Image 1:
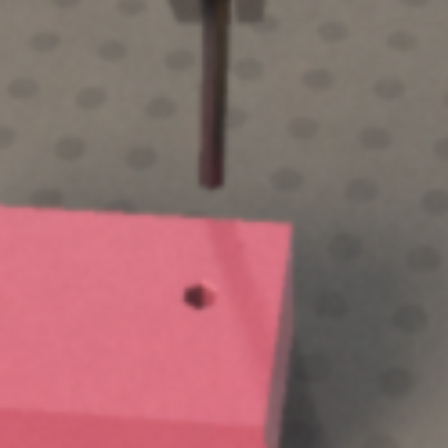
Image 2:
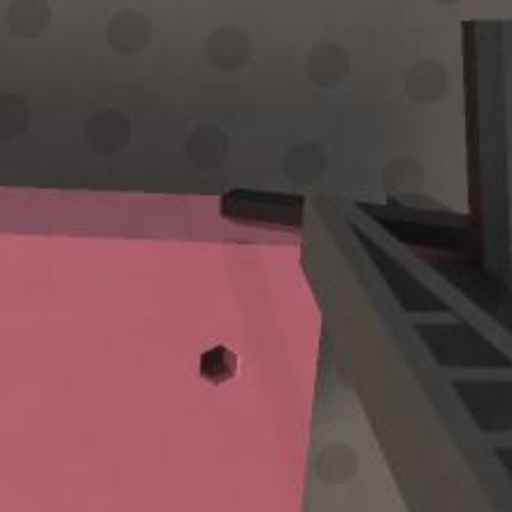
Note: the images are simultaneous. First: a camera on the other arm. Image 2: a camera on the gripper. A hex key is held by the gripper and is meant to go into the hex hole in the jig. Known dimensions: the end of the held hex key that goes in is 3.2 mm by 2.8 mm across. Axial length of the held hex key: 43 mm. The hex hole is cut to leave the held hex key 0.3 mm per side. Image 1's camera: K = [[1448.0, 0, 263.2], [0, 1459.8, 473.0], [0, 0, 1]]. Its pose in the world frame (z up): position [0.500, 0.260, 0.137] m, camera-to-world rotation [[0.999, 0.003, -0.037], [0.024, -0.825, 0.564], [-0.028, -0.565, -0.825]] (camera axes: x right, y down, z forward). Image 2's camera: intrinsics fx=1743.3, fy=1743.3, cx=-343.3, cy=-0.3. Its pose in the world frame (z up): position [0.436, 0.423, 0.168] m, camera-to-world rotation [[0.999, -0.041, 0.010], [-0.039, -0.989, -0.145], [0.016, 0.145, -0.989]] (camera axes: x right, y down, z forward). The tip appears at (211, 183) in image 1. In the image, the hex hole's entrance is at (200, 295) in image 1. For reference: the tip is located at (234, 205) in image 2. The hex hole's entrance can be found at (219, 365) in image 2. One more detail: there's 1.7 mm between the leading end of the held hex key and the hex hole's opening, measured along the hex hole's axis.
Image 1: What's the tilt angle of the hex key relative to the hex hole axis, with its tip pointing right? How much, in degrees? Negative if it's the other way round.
-6

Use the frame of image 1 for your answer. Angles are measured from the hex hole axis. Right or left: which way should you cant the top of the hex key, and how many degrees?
Left, 6 degrees
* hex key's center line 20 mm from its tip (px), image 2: (342, 220)
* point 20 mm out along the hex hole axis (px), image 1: (187, 158)
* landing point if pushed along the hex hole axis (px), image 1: (212, 194)
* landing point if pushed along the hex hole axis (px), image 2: (228, 201)

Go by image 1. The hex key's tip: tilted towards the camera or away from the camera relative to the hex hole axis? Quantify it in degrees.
11° towards

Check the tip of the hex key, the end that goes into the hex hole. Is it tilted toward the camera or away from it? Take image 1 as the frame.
Toward the camera
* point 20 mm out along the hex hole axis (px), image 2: (304, 454)
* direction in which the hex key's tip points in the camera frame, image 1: [-0.05, 0.72, 0.70]

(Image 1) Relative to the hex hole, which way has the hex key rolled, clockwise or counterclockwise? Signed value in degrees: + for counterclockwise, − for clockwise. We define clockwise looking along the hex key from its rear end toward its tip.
3
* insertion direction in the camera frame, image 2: [-0.02, -0.14, 0.99]
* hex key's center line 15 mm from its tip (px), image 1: (215, 62)

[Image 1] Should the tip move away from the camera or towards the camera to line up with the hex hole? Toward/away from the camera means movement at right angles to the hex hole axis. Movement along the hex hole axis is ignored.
towards

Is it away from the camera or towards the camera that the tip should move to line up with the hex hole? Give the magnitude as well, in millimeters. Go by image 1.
15.1 mm towards
